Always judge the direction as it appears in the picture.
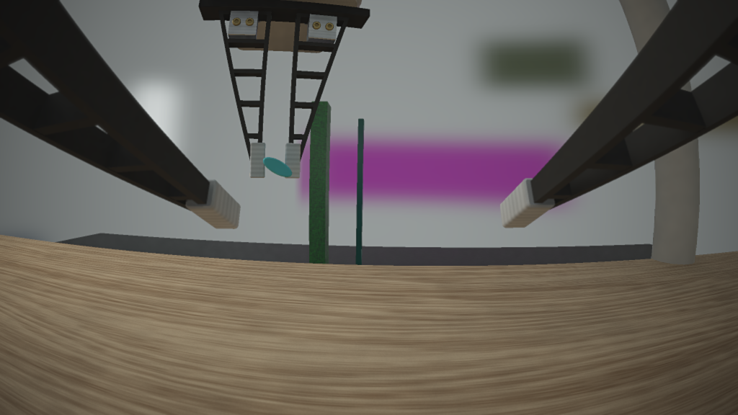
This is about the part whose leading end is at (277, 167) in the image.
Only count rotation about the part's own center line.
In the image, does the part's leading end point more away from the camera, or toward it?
toward
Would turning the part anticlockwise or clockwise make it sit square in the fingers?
anticlockwise
